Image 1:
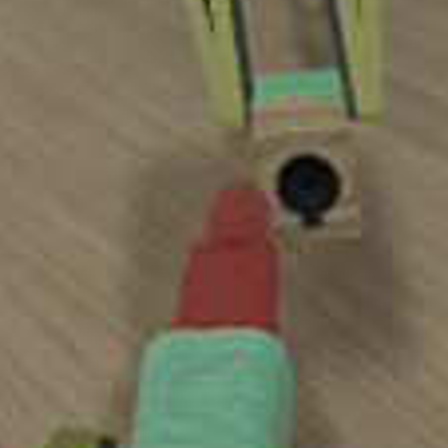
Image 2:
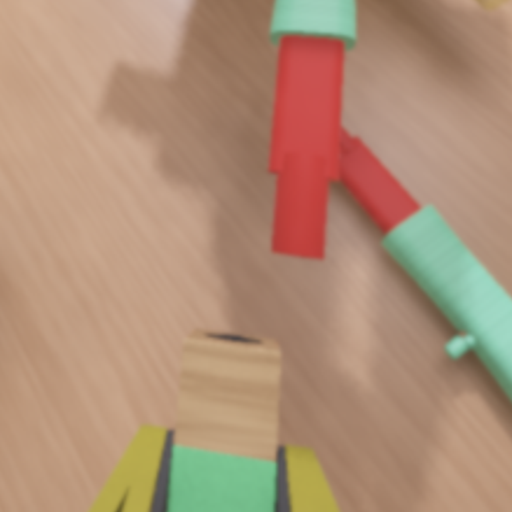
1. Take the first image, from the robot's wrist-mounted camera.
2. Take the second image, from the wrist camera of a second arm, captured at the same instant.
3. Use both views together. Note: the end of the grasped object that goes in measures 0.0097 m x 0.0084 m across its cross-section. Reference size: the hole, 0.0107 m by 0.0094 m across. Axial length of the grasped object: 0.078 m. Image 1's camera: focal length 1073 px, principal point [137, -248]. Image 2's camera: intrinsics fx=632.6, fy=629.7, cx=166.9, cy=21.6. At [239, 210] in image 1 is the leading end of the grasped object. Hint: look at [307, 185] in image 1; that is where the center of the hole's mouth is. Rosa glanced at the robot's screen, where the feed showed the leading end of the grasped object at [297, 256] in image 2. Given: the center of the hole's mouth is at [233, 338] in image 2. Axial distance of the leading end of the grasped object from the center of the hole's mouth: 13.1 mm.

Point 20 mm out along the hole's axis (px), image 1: [313, 255]
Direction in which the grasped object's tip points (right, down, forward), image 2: [-0.14, 0.93, -0.35]
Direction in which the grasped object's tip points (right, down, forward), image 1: [0.15, -0.04, 0.99]
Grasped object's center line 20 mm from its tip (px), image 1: [228, 292]
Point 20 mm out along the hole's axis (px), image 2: [243, 207]
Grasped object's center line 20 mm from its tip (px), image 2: [305, 131]
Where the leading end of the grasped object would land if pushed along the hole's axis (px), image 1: [241, 168]

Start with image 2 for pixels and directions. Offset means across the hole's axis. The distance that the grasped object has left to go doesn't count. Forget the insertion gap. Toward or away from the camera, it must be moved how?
Away from the camera
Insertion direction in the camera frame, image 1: [0.12, -0.04, 0.99]
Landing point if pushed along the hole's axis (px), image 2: [293, 349]

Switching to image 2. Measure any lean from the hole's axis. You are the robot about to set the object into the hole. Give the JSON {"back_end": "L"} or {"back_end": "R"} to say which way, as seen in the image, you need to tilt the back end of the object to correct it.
{"back_end": "L"}

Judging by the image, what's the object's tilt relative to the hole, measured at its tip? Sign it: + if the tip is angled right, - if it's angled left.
-1.7°

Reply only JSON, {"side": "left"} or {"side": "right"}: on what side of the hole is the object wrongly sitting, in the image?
{"side": "right"}

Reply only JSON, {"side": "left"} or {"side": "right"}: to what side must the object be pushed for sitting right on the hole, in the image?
{"side": "left"}
